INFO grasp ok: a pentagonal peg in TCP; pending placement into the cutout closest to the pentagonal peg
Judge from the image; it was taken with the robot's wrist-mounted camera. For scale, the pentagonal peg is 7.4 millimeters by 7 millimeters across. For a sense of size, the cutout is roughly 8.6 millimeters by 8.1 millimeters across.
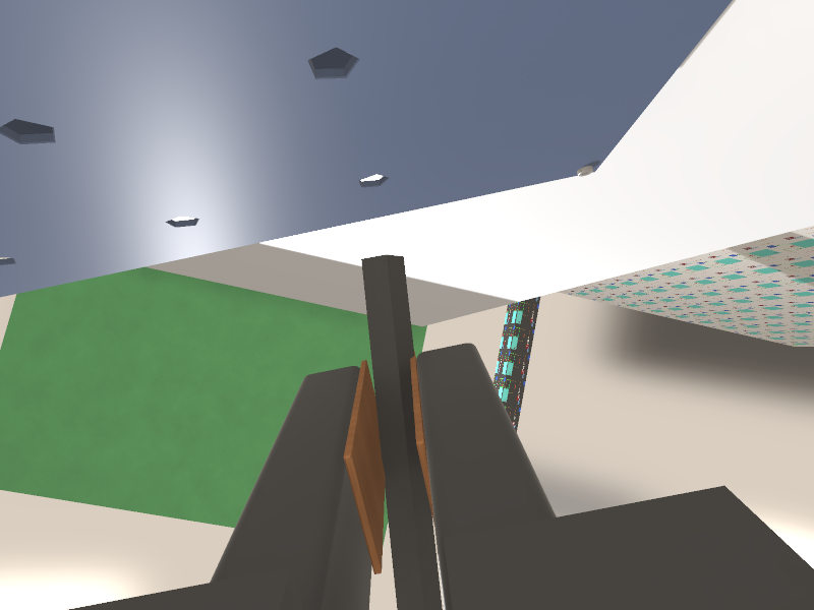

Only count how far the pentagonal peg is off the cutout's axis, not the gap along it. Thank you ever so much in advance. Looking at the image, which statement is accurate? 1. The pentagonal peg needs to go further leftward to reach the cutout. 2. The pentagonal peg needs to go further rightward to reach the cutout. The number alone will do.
1
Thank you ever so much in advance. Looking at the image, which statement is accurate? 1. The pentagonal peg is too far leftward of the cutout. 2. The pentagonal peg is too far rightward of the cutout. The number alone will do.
2
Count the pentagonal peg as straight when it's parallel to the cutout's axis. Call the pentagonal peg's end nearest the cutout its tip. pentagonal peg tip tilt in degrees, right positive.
4.9
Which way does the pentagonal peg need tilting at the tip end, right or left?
Left
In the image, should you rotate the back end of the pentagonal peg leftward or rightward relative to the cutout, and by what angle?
Rightward, 4.9°
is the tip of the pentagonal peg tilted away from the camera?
no
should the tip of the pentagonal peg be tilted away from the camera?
yes
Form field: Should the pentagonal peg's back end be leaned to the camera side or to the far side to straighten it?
The back end should be leaned 3.2° to the camera side.
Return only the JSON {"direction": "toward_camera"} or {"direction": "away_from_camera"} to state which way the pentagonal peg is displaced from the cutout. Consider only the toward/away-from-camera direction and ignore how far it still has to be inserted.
{"direction": "away_from_camera"}
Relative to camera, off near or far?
Far
